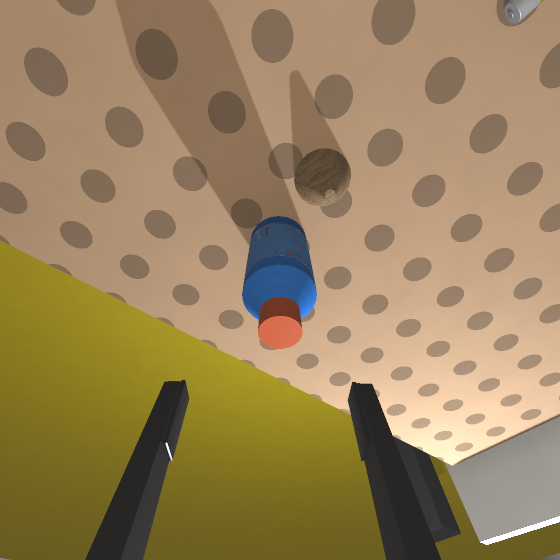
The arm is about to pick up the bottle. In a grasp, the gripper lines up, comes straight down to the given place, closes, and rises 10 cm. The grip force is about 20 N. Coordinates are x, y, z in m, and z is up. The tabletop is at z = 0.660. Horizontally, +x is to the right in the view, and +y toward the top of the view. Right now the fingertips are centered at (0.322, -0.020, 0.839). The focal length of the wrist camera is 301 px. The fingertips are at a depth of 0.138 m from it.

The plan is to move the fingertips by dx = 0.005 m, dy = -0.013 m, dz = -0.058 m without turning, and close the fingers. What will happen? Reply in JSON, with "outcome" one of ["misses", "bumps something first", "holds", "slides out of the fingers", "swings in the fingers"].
{"outcome": "holds"}

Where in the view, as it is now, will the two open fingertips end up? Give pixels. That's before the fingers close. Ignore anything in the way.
(221, 324) and (336, 326)
